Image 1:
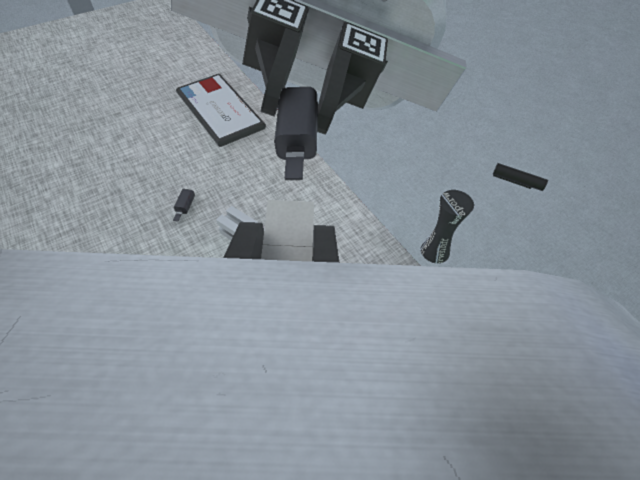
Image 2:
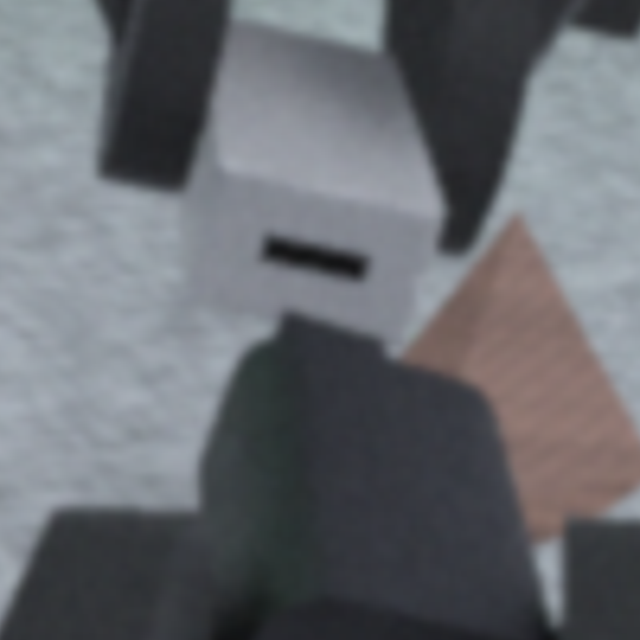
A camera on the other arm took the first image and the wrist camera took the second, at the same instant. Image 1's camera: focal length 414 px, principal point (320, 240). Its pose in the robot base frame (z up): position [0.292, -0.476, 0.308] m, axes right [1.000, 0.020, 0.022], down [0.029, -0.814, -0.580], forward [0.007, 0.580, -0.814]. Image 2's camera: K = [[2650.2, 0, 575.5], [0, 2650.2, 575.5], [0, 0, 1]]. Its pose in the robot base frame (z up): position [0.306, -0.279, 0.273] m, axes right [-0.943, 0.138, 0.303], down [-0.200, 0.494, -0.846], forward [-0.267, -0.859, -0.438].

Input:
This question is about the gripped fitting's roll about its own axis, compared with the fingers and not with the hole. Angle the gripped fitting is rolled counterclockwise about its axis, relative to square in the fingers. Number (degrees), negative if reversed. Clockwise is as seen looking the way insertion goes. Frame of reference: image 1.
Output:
-20
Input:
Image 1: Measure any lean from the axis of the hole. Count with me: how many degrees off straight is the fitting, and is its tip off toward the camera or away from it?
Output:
3 degrees, toward the camera.
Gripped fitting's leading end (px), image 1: (293, 179)
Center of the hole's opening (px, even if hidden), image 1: (291, 208)
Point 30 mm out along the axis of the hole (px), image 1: (297, 129)
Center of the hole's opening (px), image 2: (315, 258)
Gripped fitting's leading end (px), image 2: (329, 332)
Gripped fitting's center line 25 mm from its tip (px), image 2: (370, 590)
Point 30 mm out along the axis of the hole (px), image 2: (364, 506)
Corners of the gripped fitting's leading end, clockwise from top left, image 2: (282, 307), (383, 337), (376, 356), (275, 326)
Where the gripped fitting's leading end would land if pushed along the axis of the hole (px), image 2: (315, 258)
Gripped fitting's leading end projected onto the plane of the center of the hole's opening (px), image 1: (291, 208)
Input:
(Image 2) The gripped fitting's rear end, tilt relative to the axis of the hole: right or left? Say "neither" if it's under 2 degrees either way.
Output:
neither
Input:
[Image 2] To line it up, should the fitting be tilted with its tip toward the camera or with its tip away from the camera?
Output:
Tilt it 3° with its tip away from the camera.
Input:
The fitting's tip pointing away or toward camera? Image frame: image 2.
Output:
toward
